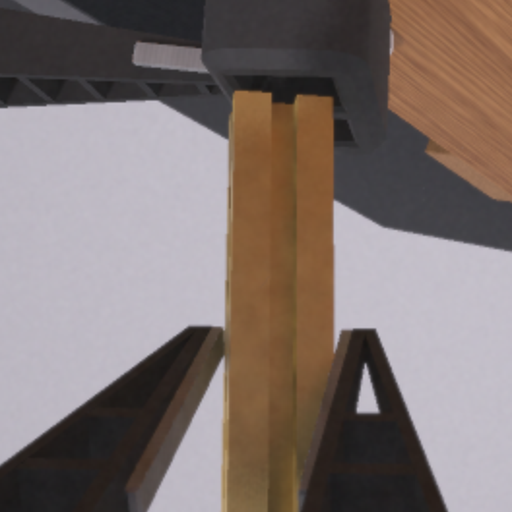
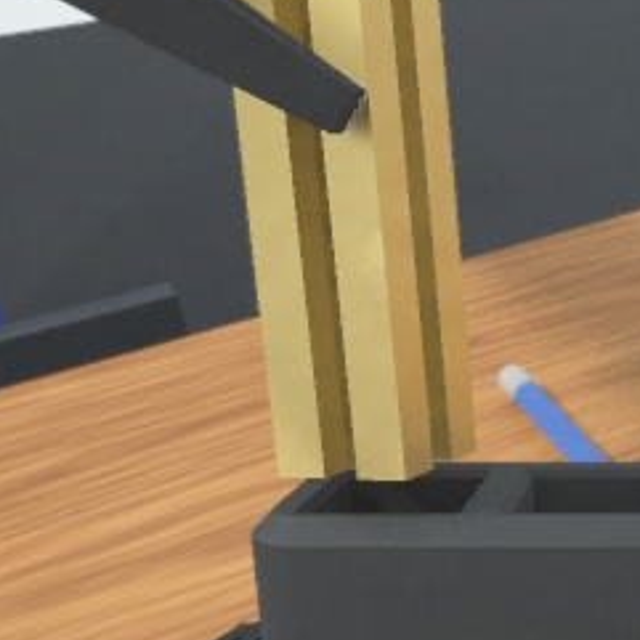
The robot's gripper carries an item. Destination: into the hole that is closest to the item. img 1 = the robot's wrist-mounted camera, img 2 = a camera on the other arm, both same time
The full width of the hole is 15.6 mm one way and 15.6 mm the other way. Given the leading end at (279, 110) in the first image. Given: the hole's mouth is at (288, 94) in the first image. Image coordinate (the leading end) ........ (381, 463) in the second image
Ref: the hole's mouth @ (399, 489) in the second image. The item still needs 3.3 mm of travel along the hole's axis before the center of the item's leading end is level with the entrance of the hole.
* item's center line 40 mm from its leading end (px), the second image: (342, 80)
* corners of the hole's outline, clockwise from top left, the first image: (229, 77), (330, 79), (341, 111), (250, 109)
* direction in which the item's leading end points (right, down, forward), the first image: [-0.04, -0.97, 0.25]
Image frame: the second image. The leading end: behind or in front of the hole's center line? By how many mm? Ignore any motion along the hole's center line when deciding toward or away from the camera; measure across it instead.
in front, 0.7 mm
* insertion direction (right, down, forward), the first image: [0.02, -0.98, 0.21]
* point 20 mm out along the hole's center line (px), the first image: (281, 213)
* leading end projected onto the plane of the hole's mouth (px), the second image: (383, 492)
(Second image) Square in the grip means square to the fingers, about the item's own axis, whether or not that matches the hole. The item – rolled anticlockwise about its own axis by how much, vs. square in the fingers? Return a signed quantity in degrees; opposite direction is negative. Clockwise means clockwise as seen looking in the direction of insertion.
-16.2
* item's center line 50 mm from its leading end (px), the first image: (277, 424)
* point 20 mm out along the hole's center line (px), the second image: (385, 308)
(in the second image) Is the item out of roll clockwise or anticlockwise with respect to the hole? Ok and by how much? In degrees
clockwise, 16.3 degrees
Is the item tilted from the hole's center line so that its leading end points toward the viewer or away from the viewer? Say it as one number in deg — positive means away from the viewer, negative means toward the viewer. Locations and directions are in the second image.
-3.9
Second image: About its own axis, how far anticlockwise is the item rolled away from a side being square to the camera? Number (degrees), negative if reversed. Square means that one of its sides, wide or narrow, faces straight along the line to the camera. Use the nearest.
-33.1
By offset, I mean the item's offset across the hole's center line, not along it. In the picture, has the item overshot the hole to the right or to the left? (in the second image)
It has overshot to the left.
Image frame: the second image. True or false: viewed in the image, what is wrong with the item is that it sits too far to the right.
False
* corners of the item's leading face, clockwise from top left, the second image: (279, 477), (360, 448), (476, 450), (405, 480)
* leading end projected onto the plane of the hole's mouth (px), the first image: (280, 91)
